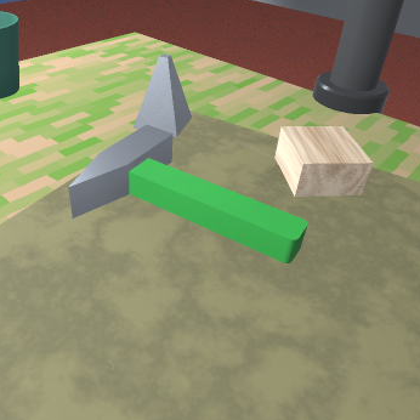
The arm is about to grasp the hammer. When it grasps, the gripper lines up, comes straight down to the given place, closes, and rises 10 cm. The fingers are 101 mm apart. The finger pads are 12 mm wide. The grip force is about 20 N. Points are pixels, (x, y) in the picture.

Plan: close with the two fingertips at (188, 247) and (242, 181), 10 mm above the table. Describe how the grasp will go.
It swings in the fingers, since they grip too far from its center of mass.
